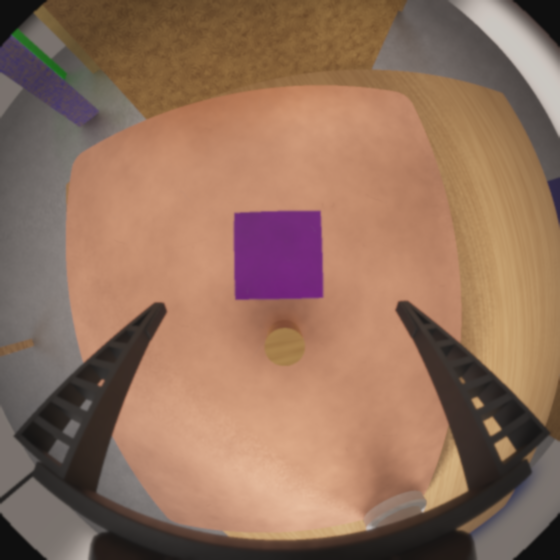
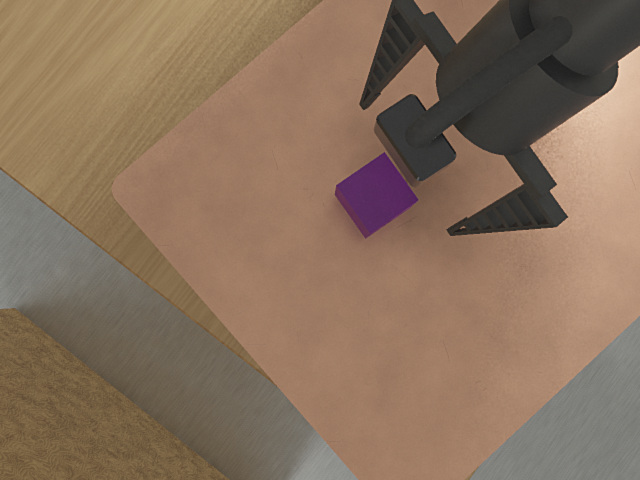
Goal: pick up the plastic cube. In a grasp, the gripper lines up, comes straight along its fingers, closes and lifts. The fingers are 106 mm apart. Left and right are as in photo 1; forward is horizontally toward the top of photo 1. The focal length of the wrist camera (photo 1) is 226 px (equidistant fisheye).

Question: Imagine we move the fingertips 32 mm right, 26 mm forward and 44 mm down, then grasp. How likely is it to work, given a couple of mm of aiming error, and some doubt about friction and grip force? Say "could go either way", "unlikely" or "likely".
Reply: unlikely

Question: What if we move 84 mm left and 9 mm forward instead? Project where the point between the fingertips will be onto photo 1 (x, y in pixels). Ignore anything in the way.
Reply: (116, 286)

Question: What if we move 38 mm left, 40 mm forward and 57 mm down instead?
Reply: (226, 237)

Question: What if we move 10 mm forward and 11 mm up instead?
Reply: (280, 285)

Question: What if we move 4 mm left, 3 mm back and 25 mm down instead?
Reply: (273, 307)
